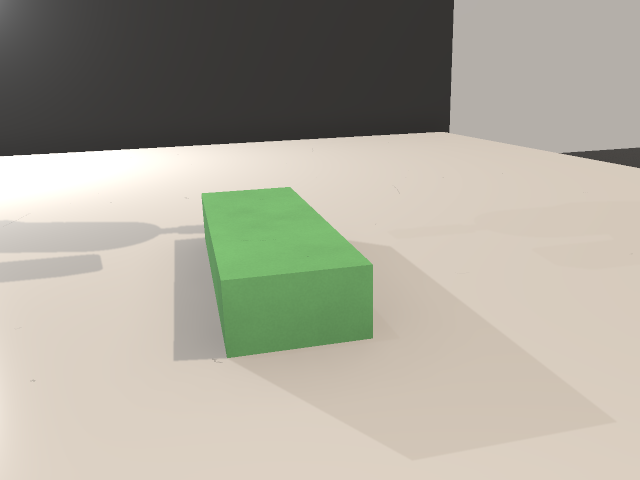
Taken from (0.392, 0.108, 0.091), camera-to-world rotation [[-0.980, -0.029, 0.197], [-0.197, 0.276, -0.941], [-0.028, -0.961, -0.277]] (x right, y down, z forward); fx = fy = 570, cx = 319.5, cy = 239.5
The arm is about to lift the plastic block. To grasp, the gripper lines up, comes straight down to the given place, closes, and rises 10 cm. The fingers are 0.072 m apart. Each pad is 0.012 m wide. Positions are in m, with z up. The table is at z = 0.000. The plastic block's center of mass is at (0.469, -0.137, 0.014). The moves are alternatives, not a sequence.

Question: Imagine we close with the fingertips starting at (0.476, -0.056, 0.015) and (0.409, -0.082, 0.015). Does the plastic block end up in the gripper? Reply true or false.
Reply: true

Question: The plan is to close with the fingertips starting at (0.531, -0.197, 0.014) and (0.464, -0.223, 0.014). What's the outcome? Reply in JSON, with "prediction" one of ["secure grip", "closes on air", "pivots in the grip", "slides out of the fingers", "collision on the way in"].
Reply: {"prediction": "secure grip"}

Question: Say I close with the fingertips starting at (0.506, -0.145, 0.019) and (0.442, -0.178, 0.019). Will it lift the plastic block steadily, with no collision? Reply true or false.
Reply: true

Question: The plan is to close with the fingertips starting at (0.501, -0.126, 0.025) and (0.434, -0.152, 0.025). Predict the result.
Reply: It's held firmly, and lifts cleanly.
